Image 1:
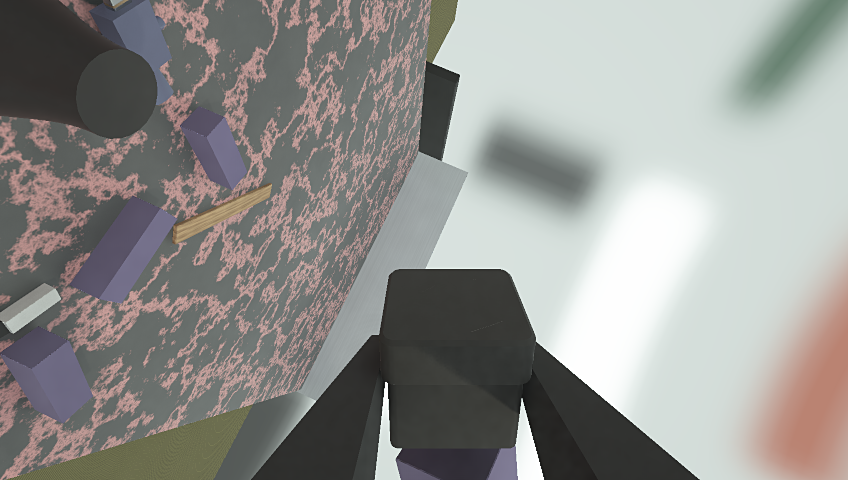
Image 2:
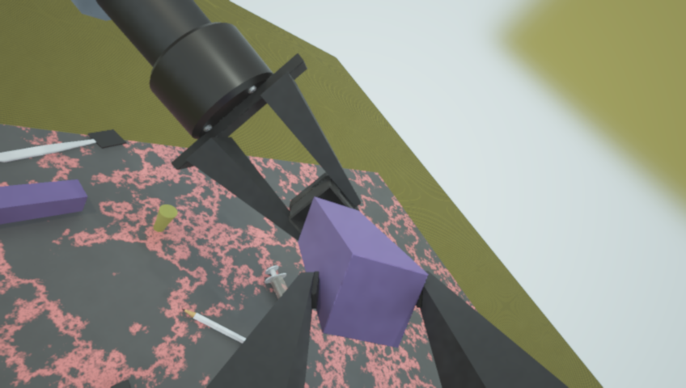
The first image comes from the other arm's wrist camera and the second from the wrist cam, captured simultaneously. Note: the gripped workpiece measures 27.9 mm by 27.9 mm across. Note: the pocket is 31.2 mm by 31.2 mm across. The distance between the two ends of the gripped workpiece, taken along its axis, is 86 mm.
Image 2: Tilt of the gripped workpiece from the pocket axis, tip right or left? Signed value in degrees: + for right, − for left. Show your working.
Tip at (328, 226)
50 mm back along its center line: (349, 260)
If it were straight, that would be at (334, 267)
The difference has a component of 16.6 px right
At about 2.34 px/mm, that's 16.6 / 2.34 = 7.1 mm
Its back end leans asin(7.1 / 50) = 8° that way, so its tip points left
=> -8
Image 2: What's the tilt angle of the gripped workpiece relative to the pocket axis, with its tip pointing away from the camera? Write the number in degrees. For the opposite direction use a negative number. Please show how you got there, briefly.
Tip at (328, 226)
50 mm back along its center line: (349, 260)
If it were straight, that would be at (334, 267)
The difference has a component of 4.6 px toward the camera
At about 2.12 px/mm, that's 4.6 / 2.12 = 2.2 mm
Its back end leans asin(2.2 / 50) = 3° that way, so its tip points away from the camera
=> +3
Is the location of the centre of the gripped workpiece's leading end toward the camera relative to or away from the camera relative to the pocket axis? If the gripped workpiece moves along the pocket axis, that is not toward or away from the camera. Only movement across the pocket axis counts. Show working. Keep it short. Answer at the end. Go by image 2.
Image 2: tip at (328, 226), pocket at (326, 221)
Image 1: tip at (456, 437), pocket at (449, 399)
Let g be the gap along the axis, d the offset away from image 2's camera, and s the offset to the right in image 2
s ≈ 1.1 mm
In image 2 it looks 2.7 mm out along the axis: 0.34 g + 0.94 d - 0.01 s = 2.7
In image 1 it looks 11.0 mm out along the axis: 0.71 g - 0.56 d - 0.43 s = 11.0
Solving: g = 14.3 mm, d = -2.3 mm
=> Toward
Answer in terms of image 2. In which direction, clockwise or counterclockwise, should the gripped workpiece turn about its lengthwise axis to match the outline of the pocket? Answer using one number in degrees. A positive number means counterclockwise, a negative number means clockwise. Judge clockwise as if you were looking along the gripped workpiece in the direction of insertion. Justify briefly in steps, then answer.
Across its tip, its midline runs from (320, 248) to (337, 203)
Matched to the pocket, that would run from (310, 242) to (347, 210)
So it's rolled about 30° counterclockwise
=> -30
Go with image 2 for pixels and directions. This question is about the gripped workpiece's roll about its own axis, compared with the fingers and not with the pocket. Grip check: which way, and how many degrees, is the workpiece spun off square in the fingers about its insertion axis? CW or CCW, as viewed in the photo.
CW 21°
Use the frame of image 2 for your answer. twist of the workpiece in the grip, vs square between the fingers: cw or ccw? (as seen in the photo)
cw
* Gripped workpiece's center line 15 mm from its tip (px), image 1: (461, 468)
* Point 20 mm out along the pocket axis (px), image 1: (448, 446)
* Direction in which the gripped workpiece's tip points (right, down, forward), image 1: [-0.14, -0.89, -0.43]
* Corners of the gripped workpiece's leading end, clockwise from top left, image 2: (314, 196), (359, 210), (342, 254), (297, 242)
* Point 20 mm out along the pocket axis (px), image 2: (327, 234)
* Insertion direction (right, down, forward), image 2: [-0.09, -0.26, 0.96]
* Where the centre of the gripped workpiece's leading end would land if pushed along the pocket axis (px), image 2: (327, 218)
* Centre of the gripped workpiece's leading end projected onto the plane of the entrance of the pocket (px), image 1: (457, 403)
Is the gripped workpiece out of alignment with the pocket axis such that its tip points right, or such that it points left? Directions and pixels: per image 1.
Left
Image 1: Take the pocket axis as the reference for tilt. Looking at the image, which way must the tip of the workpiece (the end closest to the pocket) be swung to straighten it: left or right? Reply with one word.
right
